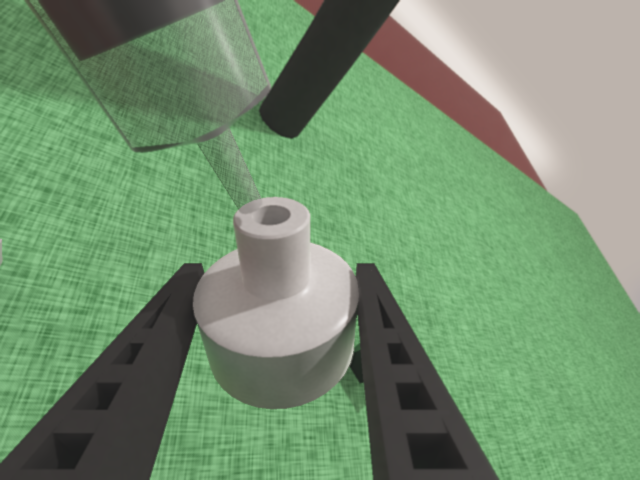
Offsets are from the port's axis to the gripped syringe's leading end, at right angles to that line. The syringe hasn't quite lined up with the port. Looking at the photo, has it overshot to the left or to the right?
It has overshot to the left.
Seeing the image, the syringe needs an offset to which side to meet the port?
The right
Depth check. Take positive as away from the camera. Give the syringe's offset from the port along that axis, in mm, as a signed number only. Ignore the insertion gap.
-1.2
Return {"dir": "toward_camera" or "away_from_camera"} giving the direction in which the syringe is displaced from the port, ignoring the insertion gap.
{"dir": "toward_camera"}
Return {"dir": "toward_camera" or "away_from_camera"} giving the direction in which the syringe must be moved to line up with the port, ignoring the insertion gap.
{"dir": "away_from_camera"}
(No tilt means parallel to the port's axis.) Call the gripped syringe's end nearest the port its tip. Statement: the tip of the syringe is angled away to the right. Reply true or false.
true
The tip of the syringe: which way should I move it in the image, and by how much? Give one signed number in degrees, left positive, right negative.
19°
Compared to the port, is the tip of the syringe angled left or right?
Right.
